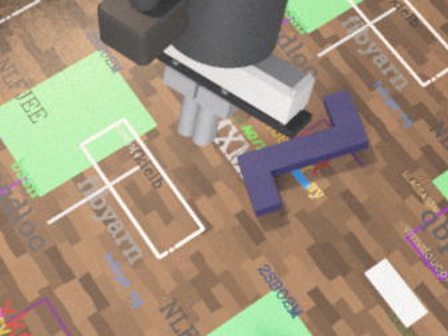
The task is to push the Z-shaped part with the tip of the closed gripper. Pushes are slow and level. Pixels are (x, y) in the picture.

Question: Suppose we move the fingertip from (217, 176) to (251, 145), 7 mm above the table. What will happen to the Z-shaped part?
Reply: It slides, and turns clockwise by about 15° (seen from above).
